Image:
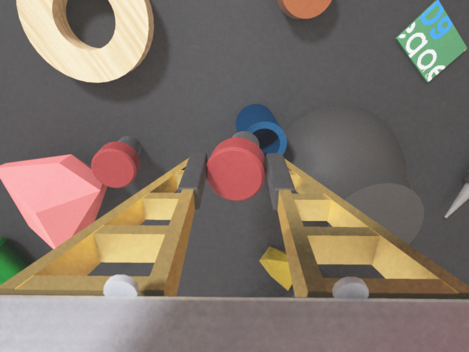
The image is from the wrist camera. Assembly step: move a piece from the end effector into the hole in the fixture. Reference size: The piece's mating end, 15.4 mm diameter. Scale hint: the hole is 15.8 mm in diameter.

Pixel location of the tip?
(244, 145)

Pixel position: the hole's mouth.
(263, 144)

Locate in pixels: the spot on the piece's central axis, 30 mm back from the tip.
(234, 175)

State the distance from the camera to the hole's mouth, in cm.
14.3 cm

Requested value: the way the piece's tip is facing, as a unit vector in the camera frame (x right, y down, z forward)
[0.15, -0.44, 0.88]

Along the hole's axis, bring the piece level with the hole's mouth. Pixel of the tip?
(243, 139)

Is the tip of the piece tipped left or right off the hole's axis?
Right

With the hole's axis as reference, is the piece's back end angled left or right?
Left

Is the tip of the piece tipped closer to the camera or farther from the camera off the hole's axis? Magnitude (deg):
Farther, 4°

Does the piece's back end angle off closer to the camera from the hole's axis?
Yes

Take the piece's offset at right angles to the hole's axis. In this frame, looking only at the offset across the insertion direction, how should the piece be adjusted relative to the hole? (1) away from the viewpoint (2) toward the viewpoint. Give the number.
1

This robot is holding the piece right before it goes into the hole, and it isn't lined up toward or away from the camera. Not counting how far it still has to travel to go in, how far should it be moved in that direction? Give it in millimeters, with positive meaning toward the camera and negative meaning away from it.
-5.6 mm

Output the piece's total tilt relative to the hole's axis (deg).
12°
